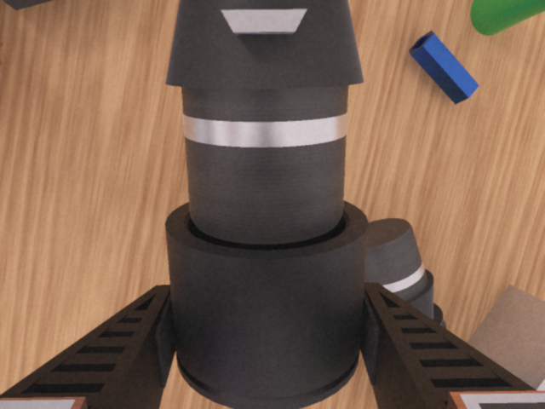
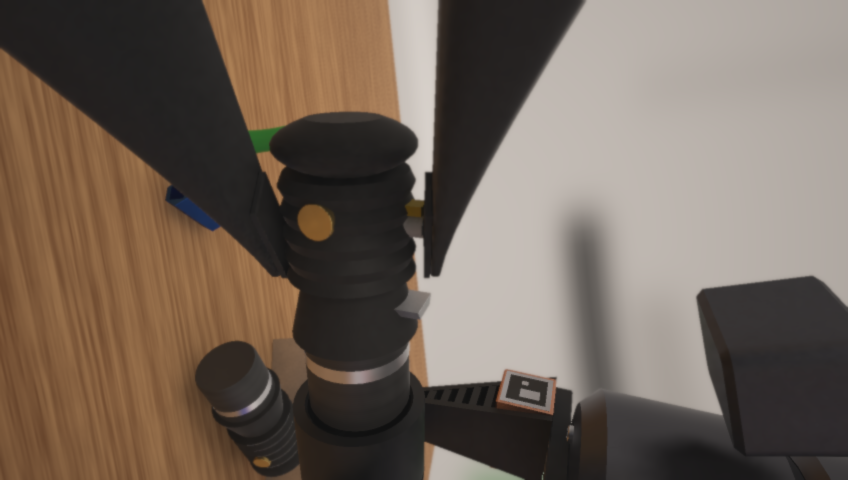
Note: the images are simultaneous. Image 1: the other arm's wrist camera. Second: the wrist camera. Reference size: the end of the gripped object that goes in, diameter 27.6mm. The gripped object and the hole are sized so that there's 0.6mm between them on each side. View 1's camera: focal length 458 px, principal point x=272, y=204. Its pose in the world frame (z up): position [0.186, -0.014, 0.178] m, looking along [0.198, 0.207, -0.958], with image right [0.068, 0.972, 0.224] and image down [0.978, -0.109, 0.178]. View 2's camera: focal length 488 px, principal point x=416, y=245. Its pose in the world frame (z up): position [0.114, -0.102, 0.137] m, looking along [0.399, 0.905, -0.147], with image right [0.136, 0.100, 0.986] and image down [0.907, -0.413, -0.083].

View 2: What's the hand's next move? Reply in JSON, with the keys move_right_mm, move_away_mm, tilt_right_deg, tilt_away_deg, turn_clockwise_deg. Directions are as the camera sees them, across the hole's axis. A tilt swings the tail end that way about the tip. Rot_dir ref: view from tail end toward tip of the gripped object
{"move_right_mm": -0.2, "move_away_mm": 0.1, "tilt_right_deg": 0, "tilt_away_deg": 0, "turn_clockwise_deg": 0}
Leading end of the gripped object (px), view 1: x=266, y=215
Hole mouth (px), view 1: x=266, y=216
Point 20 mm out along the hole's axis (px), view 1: x=265, y=105
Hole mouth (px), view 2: x=359, y=397
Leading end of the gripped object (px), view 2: x=360, y=396
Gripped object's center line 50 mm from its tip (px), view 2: x=350, y=229
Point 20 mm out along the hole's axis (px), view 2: x=356, y=336
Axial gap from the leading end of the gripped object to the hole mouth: 0.2 mm
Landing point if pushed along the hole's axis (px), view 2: x=360, y=397
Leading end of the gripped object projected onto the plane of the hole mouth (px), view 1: x=266, y=217
